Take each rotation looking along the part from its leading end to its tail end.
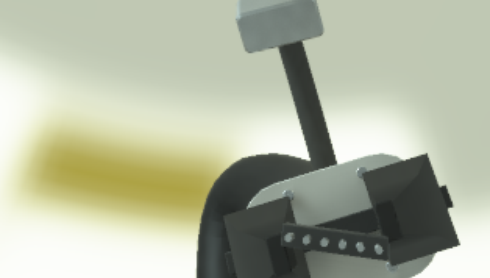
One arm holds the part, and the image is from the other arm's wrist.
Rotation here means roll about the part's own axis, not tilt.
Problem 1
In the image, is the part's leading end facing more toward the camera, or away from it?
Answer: toward
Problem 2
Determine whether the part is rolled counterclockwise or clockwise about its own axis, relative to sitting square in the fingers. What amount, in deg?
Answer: clockwise, 22°
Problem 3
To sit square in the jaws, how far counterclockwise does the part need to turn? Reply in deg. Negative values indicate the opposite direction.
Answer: +22
